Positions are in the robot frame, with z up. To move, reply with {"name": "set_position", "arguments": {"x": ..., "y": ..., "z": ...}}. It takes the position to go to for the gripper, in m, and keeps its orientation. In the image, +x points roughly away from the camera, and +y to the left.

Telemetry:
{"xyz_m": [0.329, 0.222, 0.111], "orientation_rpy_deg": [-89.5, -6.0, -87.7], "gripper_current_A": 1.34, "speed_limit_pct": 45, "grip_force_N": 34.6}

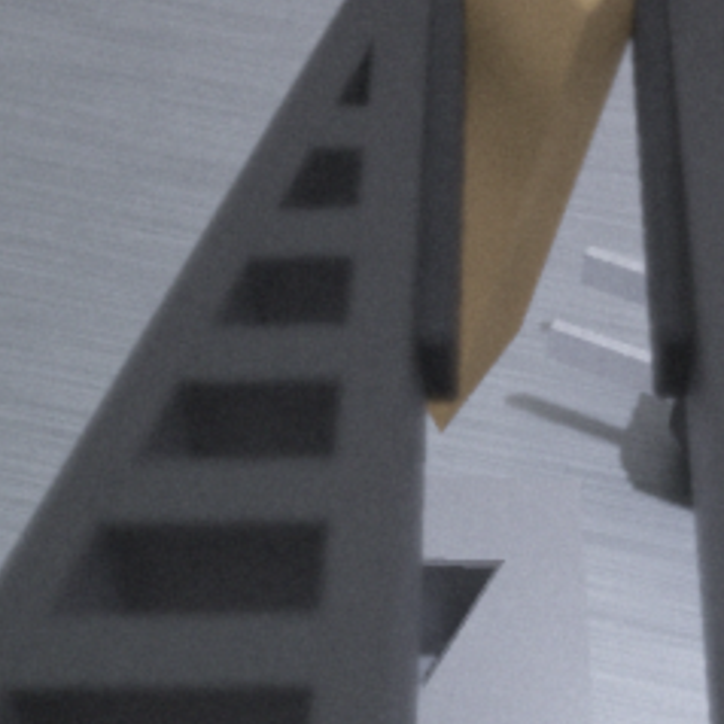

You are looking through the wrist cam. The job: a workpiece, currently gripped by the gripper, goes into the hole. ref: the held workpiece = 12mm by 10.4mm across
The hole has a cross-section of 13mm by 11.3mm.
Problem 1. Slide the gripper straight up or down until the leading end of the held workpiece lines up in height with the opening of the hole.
{"name": "set_position", "arguments": {"x": 0.329, "y": 0.222, "z": 0.076}}
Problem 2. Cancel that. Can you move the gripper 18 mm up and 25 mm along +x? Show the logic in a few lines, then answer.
Now at [0.329, 0.222, 0.111]
Move by [0.025, 0.000, 0.018]
x: 0.329 + 0.025 = 0.354
y: 0.222 + 0.000 = 0.222
z: 0.111 + 0.018 = 0.129
So: {"name": "set_position", "arguments": {"x": 0.354, "y": 0.222, "z": 0.129}}
